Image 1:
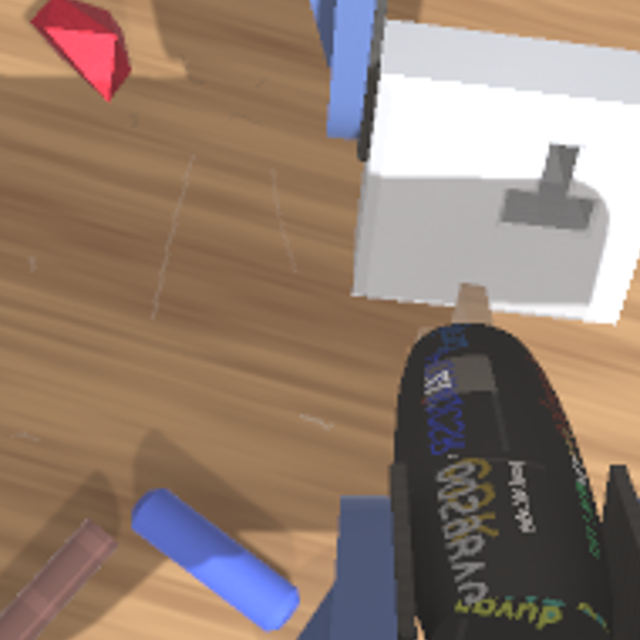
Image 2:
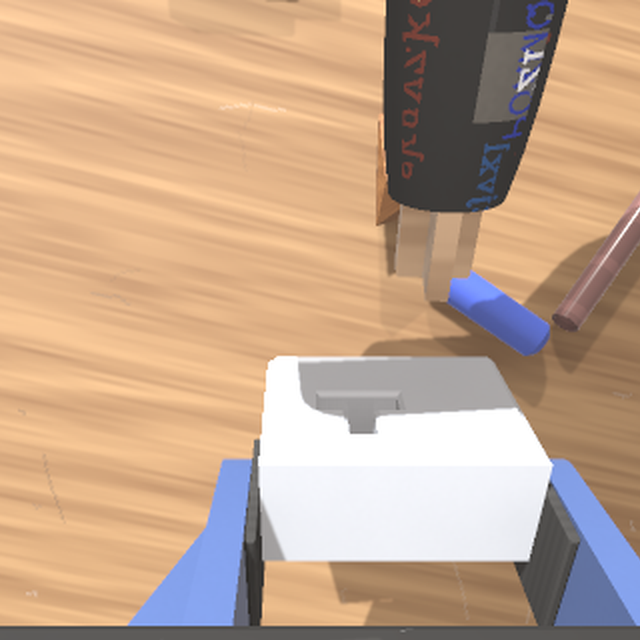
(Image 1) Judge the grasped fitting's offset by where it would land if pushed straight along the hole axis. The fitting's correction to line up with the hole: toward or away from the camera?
Toward

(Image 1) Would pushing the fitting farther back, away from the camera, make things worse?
Yes

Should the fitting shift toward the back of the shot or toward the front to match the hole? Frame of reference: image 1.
Toward the front

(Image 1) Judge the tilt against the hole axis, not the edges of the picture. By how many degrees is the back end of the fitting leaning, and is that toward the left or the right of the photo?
4°, toward the right.

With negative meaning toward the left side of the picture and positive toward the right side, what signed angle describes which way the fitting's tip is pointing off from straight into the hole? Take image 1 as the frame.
-4°

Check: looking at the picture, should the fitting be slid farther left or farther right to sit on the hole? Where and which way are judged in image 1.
Farther right

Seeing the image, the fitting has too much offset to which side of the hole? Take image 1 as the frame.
The left

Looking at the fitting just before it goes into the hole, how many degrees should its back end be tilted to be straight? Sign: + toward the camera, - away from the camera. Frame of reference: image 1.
-10°

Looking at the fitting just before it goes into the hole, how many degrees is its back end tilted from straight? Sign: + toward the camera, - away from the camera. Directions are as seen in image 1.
+10°
